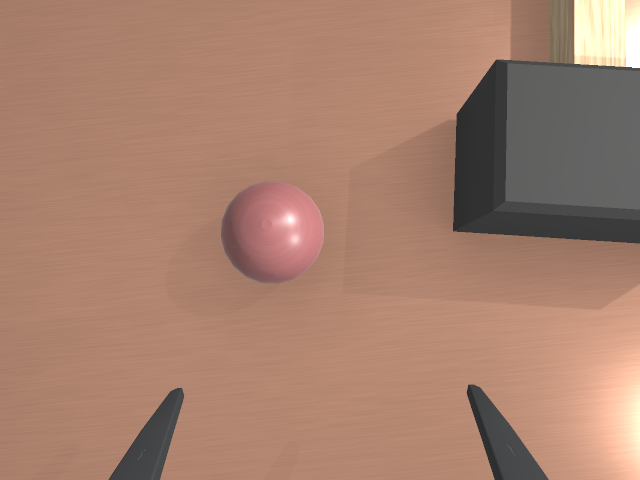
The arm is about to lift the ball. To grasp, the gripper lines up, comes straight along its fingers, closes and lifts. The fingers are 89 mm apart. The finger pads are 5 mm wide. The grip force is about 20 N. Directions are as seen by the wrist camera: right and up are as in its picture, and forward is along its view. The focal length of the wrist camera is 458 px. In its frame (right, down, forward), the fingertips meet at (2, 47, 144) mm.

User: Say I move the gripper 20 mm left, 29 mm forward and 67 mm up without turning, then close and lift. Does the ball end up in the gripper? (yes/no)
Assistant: no

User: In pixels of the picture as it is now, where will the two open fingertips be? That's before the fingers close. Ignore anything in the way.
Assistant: (153, 187) and (389, 184)
